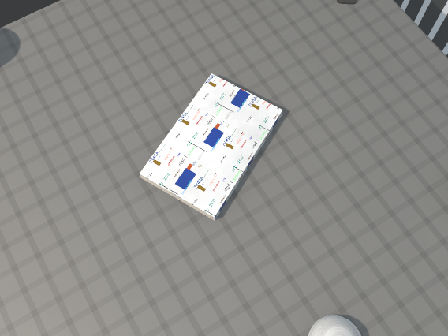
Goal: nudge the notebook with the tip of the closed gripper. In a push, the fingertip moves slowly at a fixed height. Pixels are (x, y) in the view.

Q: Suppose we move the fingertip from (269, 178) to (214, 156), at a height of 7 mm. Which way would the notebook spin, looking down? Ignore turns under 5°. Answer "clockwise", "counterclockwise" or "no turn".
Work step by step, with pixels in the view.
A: In the view, it goes mostly left.
The center of mass is at (212, 143).
The push's line passes below the center of mass.
Pushing left, below the center of mass, turns it clockwise.
Answer: clockwise
